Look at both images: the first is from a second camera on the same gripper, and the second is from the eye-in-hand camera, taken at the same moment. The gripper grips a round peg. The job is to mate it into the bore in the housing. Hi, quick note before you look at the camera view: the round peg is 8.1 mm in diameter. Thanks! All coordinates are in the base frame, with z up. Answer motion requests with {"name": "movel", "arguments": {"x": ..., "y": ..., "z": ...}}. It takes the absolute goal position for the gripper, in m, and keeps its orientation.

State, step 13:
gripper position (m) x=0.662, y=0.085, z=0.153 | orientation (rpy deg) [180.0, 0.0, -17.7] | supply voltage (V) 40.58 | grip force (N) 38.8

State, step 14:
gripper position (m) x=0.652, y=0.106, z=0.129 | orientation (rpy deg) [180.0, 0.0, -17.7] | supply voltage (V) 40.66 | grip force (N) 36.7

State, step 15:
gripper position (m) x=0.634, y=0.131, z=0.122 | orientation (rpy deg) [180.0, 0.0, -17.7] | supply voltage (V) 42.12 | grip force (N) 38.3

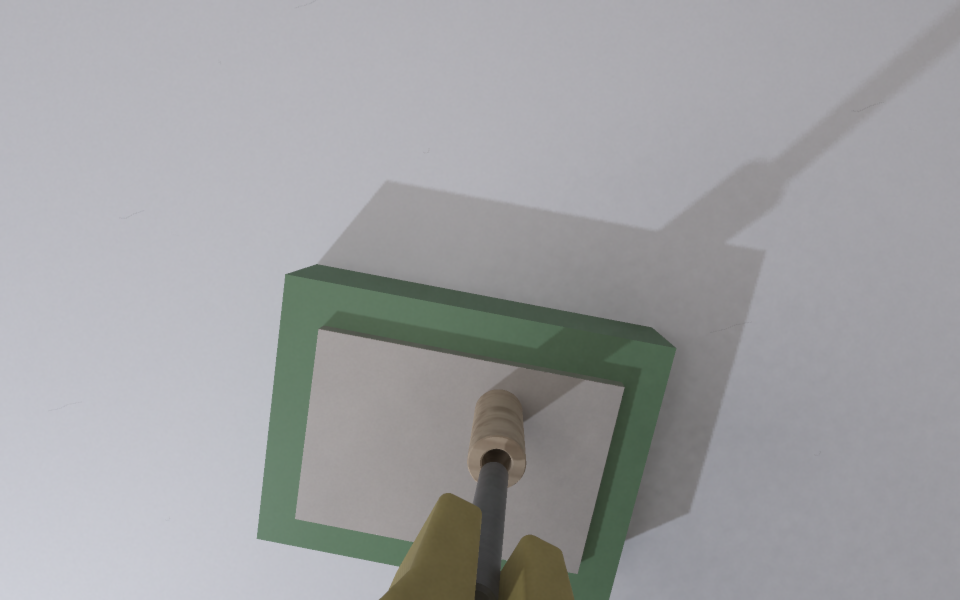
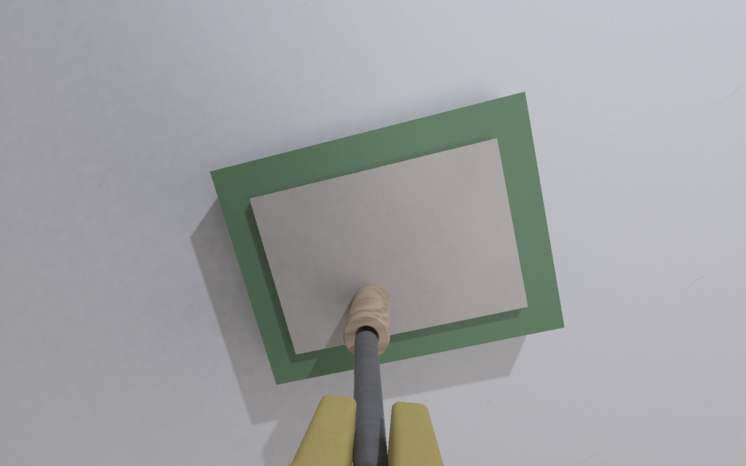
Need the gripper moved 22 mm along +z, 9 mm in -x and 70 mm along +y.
{"name": "movel", "arguments": {"x": 0.625, "y": 0.201, "z": 0.144}}
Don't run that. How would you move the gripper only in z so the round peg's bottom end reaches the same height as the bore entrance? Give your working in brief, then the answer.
Now at x=0.634, y=0.131, z=0.122
Move by x=0.000, y=0.000, z=-0.005
x: 0.634 + 0.000 = 0.634
y: 0.131 + 0.000 = 0.131
z: 0.122 - 0.005 = 0.117
=> {"name": "movel", "arguments": {"x": 0.634, "y": 0.131, "z": 0.117}}
